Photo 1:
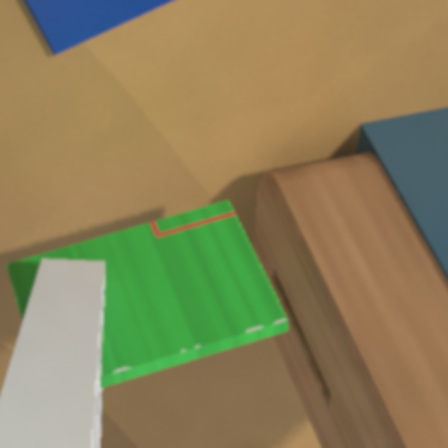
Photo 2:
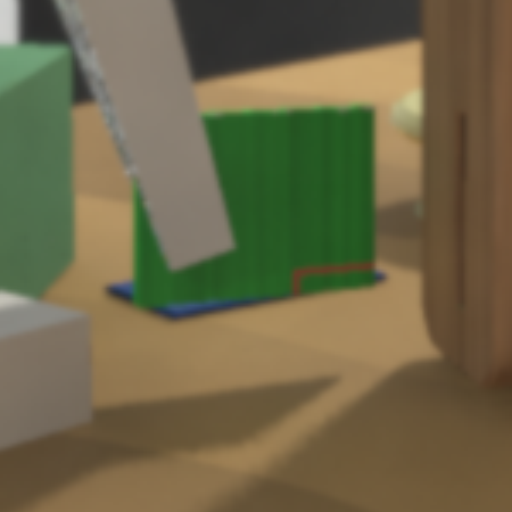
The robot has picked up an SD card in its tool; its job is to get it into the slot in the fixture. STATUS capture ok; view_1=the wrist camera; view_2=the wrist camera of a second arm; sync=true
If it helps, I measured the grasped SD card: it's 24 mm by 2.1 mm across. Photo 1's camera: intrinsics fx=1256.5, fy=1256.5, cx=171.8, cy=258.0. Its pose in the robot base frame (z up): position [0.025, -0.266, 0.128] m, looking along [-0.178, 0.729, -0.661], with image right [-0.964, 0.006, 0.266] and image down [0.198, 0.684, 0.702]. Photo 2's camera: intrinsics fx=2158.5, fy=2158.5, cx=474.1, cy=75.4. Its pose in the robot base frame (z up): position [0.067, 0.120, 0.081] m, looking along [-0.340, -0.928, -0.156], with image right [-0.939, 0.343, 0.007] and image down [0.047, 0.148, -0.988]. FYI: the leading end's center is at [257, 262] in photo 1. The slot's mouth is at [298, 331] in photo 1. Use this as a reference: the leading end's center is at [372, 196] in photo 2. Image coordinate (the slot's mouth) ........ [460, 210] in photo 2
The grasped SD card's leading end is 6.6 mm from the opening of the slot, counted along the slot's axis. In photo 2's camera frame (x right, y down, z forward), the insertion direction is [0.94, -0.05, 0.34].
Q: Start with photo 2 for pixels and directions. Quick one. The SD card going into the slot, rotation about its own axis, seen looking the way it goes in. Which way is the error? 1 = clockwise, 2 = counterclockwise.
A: 2

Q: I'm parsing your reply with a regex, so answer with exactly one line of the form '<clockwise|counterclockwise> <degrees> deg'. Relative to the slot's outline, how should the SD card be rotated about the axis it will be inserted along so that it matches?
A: clockwise 2.7 deg

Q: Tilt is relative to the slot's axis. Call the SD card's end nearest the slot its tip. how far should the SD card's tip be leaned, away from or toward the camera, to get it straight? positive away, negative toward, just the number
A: -5.8°

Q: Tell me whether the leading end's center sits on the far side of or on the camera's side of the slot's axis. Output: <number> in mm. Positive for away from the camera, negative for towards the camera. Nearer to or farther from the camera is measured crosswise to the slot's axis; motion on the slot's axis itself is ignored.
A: 15

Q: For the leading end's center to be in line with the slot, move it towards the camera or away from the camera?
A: Towards
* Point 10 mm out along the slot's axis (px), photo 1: [231, 346]
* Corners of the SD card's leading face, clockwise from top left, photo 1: [228, 199], [288, 319], [289, 330], [229, 210]
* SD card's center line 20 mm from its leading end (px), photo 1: [113, 304]
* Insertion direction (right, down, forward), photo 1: [0.96, -0.20, 0.18]
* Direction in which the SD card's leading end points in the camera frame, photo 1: [0.95, -0.28, 0.12]
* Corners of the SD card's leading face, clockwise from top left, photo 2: [369, 103], [375, 105], [375, 287], [368, 285]
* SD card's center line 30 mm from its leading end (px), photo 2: [150, 211]
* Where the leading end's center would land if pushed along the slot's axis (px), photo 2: [420, 192]
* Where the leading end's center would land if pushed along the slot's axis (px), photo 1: [304, 252]

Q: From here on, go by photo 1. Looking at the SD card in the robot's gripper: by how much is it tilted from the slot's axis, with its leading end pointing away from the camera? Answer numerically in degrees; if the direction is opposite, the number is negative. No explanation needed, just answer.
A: -3.5

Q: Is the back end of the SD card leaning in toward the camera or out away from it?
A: away
